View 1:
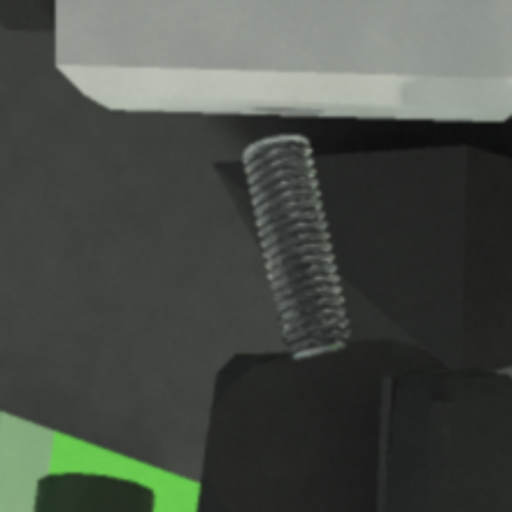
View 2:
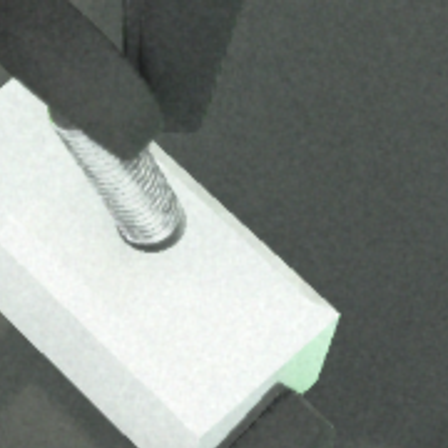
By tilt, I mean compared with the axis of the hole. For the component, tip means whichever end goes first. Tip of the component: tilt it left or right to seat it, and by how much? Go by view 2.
Left by 20.7°
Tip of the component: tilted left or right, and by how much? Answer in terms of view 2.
Right by 20.7°
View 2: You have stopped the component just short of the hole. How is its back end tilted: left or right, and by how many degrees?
Left, 20.7°
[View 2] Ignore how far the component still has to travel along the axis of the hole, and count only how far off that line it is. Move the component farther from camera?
Yes
